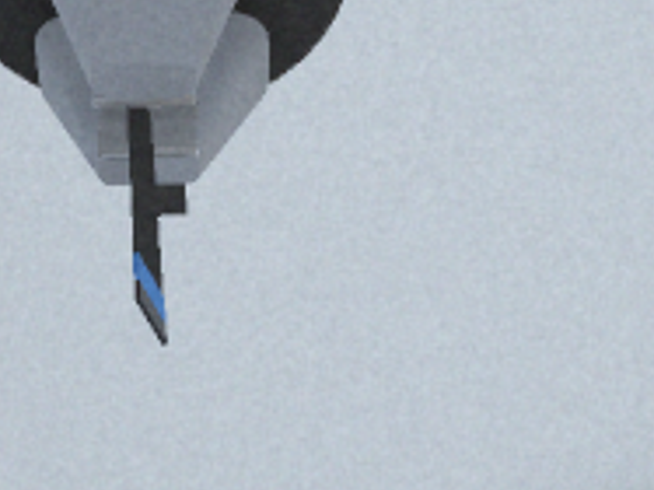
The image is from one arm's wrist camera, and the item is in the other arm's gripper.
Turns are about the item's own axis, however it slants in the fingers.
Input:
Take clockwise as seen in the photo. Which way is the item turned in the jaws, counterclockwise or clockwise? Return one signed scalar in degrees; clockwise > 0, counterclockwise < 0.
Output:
-19

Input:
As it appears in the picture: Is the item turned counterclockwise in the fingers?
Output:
yes
